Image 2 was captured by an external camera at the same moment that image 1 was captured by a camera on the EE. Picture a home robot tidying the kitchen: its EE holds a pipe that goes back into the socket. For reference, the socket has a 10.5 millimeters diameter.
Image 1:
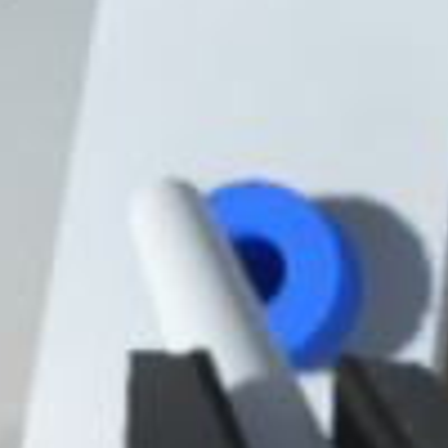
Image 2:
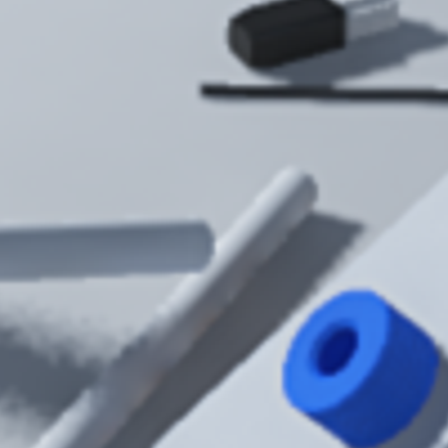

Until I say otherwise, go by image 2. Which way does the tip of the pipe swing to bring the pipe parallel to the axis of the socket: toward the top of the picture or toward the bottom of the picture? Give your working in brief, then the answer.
Tip at x=194, y=244
30 mm back along its center line: x=72, y=249
If it were straight, that would be at x=80, y=158
The difference has a component of 77.5 px toward the bottom of the picture
At about 5.75 px/mm, that's 77.5 / 5.75 = 13.5 mm
Its back end leans asin(13.5 / 30) = 27° that way, so its tip points toward the top of the picture
=> Down

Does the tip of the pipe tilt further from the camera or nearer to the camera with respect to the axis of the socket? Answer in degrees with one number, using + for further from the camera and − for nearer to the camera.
19
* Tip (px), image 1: x=170, y=217
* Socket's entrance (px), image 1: x=249, y=269
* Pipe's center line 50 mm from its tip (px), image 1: x=213, y=322
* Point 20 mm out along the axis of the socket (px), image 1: x=210, y=243
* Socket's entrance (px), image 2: x=333, y=348
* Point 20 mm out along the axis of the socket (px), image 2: x=261, y=294
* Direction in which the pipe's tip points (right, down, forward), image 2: [0.74, 0.04, 0.68]
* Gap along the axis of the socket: 38.1 mm
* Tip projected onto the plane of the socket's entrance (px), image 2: x=333, y=348
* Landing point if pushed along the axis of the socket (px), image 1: x=249, y=269
